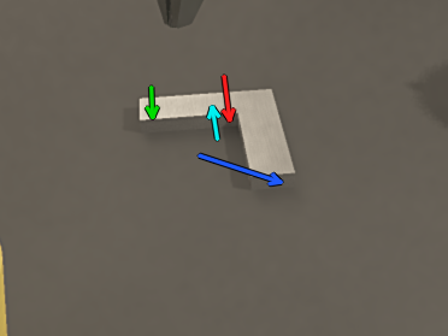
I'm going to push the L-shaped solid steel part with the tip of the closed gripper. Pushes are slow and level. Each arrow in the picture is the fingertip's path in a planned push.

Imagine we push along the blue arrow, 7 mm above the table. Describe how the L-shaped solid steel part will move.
It slides, and turns counterclockwise by about 20° (seen from above).

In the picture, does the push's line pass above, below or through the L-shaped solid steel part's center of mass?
Below it
